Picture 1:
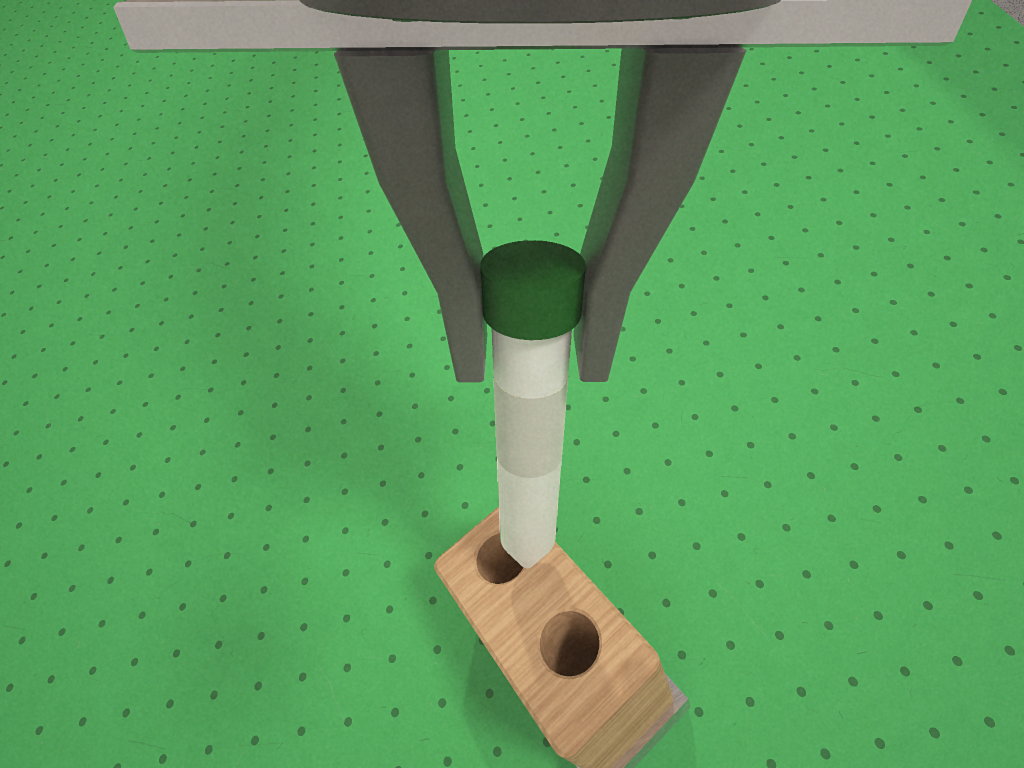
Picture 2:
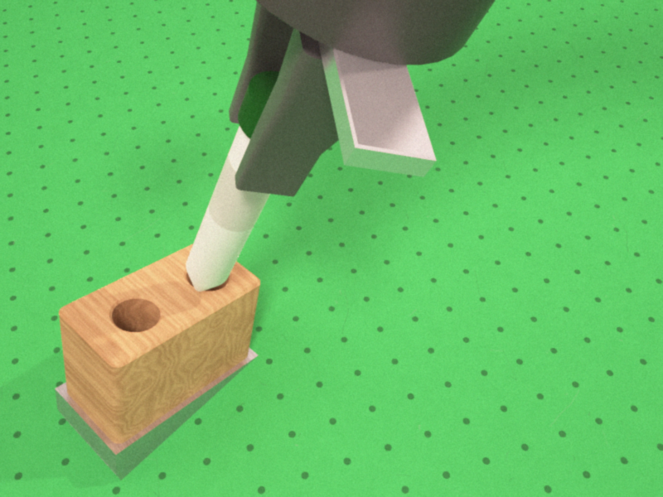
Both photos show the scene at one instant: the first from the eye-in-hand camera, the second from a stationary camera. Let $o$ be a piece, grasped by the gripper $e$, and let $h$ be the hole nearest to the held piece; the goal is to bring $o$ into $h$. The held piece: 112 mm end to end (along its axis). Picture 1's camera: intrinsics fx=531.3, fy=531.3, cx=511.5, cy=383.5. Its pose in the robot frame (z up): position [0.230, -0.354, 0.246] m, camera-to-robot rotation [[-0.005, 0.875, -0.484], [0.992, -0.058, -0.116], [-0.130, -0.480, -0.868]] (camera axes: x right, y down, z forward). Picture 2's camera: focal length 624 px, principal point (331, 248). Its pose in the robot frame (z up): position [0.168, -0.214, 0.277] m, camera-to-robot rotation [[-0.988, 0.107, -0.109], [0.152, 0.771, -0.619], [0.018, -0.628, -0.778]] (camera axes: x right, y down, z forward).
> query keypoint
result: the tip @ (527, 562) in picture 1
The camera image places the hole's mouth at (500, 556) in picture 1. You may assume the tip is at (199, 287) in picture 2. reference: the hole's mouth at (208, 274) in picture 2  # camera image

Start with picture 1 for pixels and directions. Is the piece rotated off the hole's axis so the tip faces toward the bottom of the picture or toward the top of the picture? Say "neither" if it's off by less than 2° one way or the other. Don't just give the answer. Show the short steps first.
Tip at (527, 562)
50 mm back along its center line: (529, 465)
If it were straight, that would be at (476, 489)
The difference has a component of 21.0 px toward the top of the picture
At about 3.14 px/mm, that's 21.0 / 3.14 = 6.7 mm
Its tail end leans asin(6.7 / 50) = 8° that way, so its tip points toward the bottom of the picture
Final answer: Down

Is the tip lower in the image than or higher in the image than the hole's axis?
Lower

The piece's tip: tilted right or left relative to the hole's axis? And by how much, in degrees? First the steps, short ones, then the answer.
Tip at (527, 562)
50 mm back along its center line: (529, 465)
If it were straight, that would be at (476, 489)
The difference has a component of 49.9 px right
At about 3.5 px/mm, that's 49.9 / 3.5 = 14.3 mm
Its tail end leans asin(14.3 / 50) = 17° that way, so its tip points left
Final answer: 17° left
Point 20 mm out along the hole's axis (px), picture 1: (481, 531)
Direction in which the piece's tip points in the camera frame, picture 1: [0.01, 0.76, 0.65]
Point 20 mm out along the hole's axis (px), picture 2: (211, 240)
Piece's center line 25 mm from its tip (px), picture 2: (213, 256)
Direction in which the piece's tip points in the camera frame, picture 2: [-0.38, 0.54, 0.76]
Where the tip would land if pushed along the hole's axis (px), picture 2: (199, 291)
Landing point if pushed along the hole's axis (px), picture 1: (529, 565)
